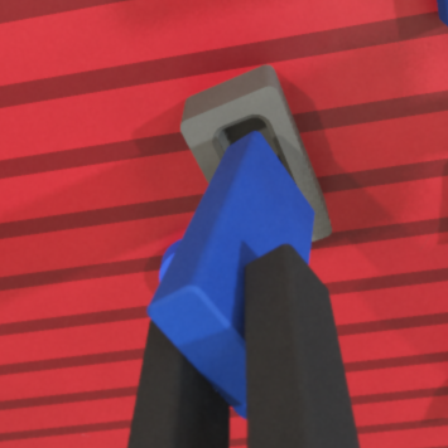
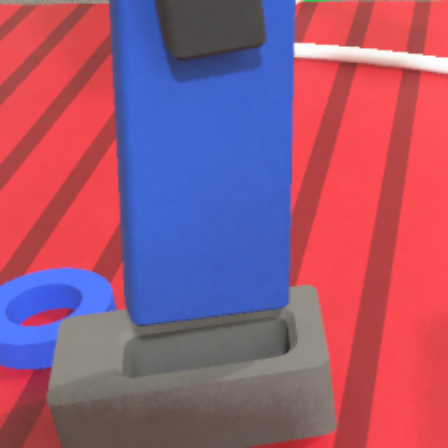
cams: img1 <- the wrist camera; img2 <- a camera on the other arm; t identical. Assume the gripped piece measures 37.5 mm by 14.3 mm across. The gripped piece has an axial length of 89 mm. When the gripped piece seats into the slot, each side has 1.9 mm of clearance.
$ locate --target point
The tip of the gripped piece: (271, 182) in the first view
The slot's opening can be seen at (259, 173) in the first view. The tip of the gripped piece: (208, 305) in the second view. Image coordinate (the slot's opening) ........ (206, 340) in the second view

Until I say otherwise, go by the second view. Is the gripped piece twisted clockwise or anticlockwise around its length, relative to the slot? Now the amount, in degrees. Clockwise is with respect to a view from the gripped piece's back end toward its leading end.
anticlockwise, 13 degrees
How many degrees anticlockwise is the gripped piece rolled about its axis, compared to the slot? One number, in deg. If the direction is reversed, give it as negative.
13
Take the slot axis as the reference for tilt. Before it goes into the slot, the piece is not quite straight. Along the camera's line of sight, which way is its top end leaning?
Away from the camera
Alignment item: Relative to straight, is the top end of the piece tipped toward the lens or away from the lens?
The top end is tipped 7° away from the lens.
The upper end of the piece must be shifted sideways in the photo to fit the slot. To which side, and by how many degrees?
Left, 8°
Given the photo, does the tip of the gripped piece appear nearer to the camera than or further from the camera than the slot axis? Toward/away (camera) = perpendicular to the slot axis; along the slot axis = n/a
nearer
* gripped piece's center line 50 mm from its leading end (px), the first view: (249, 260)
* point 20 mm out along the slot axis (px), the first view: (261, 202)
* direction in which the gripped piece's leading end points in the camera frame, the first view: [0.17, -0.54, 0.83]
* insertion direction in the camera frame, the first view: [0.00, -0.61, 0.79]
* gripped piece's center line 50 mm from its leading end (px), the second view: (205, 105)
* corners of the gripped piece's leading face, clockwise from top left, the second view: (127, 303), (272, 286), (287, 307), (136, 327)
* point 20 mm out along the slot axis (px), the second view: (193, 274)
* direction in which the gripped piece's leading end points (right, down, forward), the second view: [-0.09, 0.91, 0.41]
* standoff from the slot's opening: 13.8 mm
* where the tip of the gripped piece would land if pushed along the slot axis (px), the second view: (216, 350)
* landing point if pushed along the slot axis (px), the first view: (269, 163)
